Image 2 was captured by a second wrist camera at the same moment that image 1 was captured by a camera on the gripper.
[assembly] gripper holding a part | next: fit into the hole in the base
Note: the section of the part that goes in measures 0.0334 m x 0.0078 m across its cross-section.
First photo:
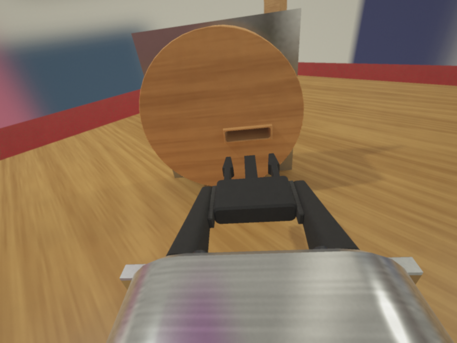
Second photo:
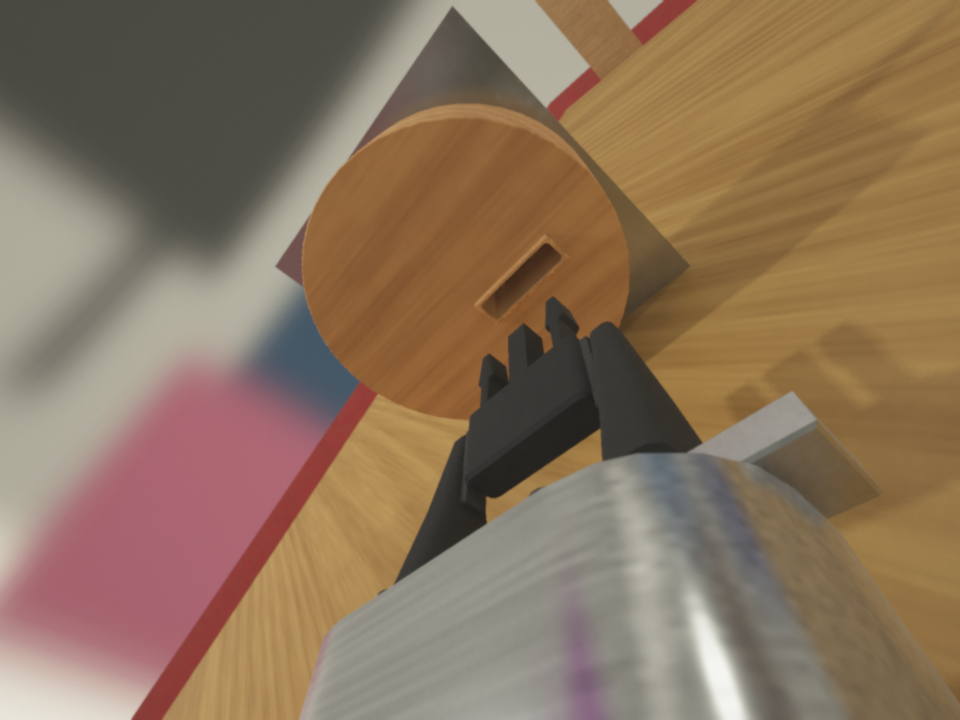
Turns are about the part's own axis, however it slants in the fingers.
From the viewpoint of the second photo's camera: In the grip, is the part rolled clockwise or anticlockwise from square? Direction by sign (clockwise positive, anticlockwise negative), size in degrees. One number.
0
